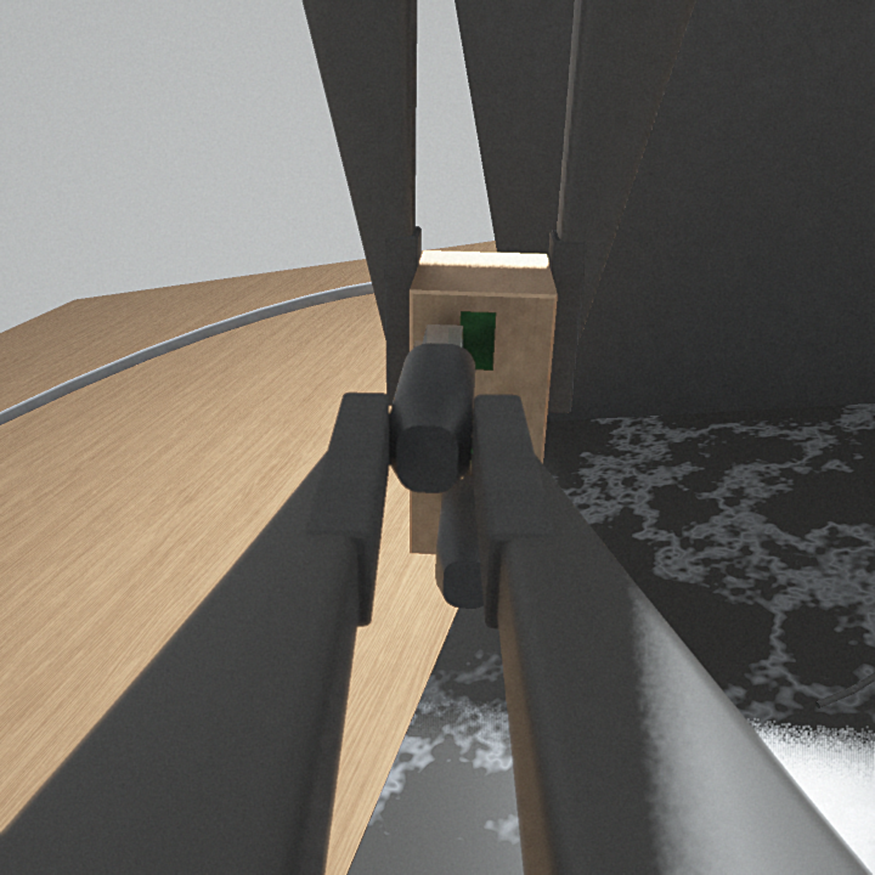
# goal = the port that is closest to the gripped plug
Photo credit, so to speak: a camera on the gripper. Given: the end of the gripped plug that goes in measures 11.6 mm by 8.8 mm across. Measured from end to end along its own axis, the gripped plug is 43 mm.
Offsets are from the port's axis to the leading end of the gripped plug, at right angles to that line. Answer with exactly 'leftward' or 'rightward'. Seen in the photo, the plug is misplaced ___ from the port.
leftward

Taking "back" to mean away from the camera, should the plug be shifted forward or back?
forward

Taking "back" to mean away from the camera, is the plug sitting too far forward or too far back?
too far back

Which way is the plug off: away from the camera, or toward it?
away
